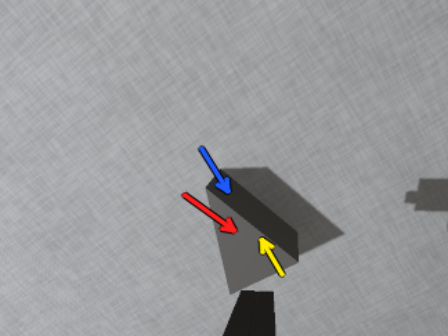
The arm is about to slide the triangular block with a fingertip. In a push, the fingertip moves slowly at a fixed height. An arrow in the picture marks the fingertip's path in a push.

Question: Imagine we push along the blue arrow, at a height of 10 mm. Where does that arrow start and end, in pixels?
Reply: From [201, 148] to [228, 191]

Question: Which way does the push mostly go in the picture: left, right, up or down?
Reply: down

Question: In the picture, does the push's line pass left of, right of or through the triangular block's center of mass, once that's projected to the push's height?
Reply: Through it

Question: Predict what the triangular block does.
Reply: It slides along with almost no turn.
